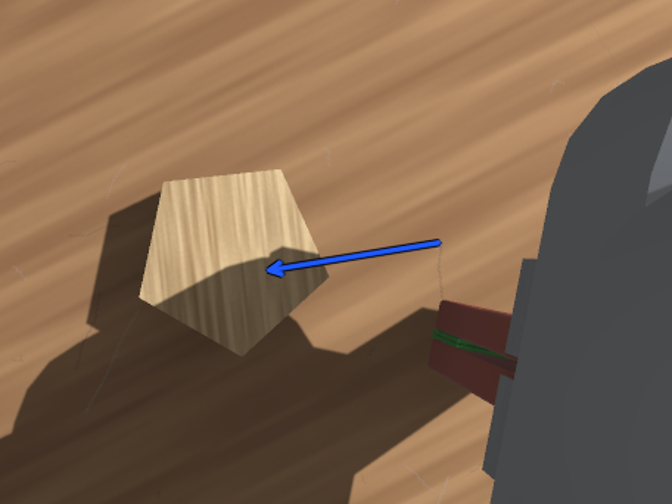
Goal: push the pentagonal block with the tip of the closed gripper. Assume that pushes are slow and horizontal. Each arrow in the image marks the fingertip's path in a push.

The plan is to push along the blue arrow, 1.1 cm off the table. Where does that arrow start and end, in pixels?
From (438, 242) to (269, 270)

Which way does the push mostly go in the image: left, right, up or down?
left

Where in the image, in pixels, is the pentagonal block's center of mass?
(229, 255)

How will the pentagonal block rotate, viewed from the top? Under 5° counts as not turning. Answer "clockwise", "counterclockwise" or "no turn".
clockwise
